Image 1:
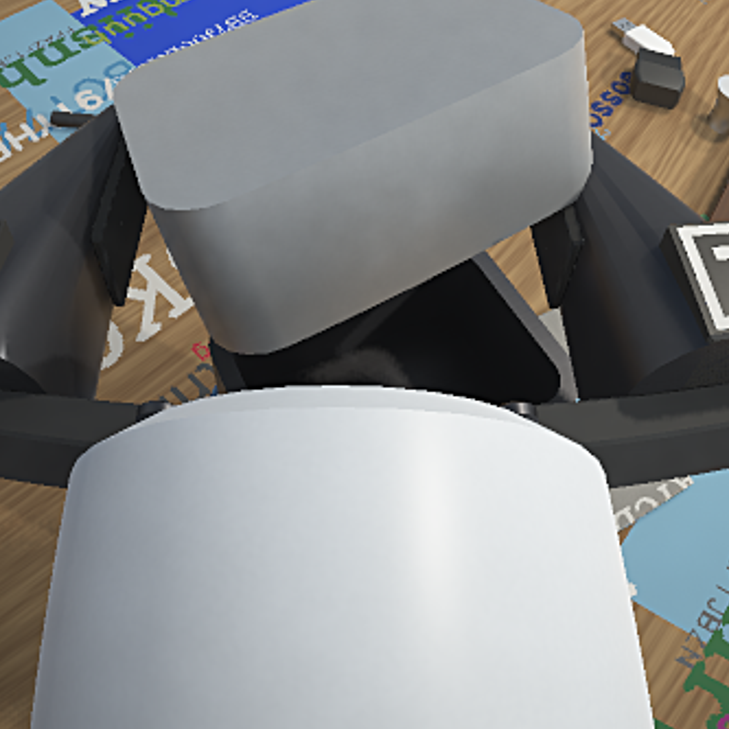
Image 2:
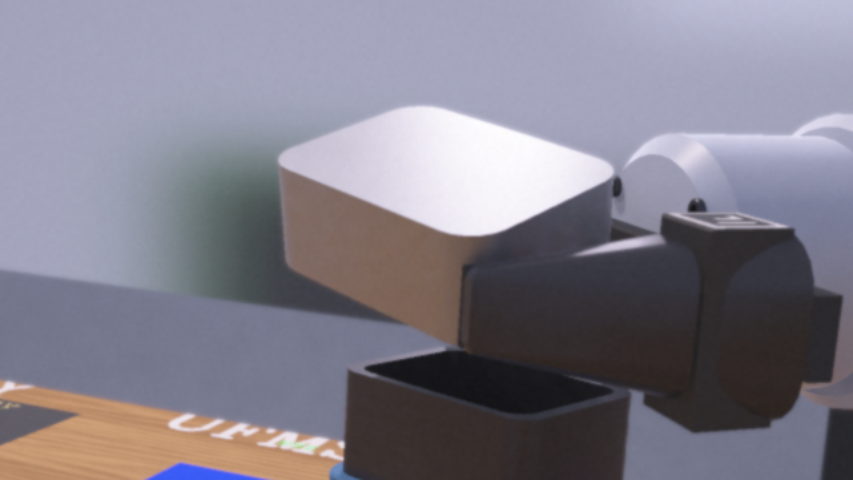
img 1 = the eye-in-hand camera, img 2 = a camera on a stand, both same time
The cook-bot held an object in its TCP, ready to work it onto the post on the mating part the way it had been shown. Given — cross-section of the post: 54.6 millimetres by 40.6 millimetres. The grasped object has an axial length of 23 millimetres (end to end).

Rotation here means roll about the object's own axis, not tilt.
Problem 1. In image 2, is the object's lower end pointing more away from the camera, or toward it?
away
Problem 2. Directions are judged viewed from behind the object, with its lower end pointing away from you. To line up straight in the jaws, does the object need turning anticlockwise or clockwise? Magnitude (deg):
23° clockwise
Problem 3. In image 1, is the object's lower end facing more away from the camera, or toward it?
away
